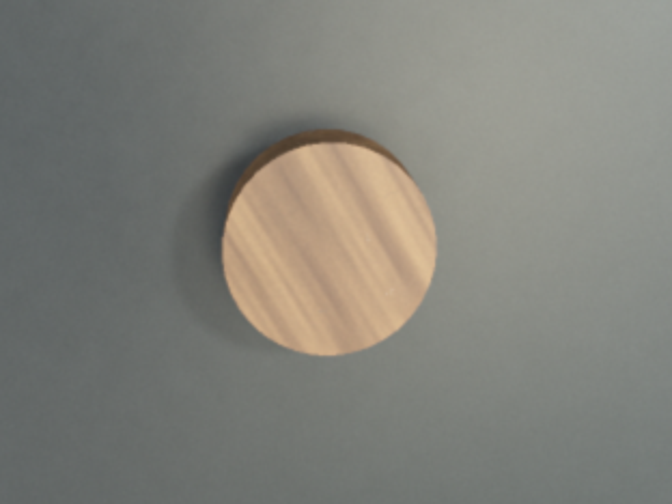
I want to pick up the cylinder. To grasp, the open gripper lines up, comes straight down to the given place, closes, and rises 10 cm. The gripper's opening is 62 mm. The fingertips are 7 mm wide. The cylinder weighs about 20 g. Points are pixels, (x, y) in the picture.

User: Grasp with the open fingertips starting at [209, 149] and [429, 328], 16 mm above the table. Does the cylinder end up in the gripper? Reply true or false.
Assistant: true
